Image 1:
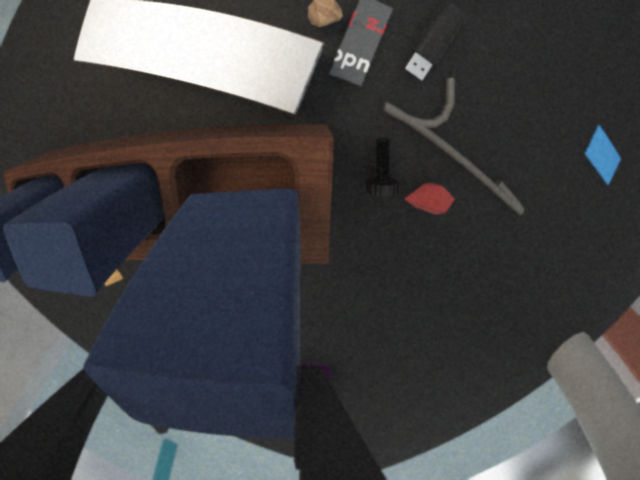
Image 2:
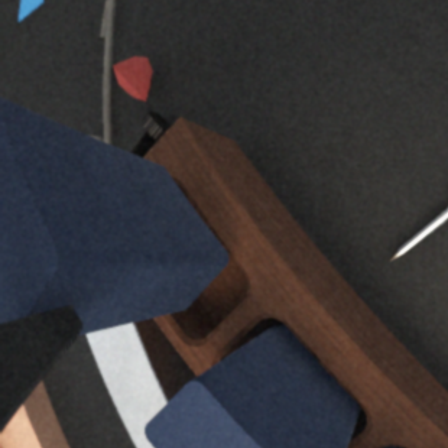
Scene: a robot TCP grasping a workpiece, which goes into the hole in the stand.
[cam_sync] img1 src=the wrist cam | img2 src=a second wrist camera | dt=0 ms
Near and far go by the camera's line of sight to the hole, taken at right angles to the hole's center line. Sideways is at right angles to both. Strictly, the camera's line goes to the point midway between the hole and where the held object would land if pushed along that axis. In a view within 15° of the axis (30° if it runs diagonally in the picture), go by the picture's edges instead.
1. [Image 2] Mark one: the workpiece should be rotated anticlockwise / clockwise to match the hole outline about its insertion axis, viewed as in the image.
clockwise

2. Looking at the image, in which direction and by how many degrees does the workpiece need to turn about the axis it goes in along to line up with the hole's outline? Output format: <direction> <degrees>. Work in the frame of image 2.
clockwise 2

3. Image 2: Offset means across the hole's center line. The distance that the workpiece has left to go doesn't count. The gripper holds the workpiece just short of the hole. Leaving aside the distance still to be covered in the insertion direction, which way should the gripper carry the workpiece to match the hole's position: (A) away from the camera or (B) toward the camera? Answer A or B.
A

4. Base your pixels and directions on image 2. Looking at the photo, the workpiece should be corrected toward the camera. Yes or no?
No

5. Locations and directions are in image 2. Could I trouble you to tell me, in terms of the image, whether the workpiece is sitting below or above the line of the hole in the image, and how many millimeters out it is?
Above, 9.3 mm

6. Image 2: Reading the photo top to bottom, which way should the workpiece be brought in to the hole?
Toward the bottom

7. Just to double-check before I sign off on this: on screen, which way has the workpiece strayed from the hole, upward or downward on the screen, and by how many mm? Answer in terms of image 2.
Upward, 9.3 mm

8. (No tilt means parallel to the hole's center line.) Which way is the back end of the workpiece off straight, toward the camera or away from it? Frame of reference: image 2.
Toward the camera, by 4°.

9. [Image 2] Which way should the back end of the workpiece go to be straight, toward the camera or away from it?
Away from the camera, by 4°.

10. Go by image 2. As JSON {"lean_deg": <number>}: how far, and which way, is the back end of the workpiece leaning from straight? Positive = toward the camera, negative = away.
{"lean_deg": 4}

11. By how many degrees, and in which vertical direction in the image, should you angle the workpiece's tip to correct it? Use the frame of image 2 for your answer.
4° up
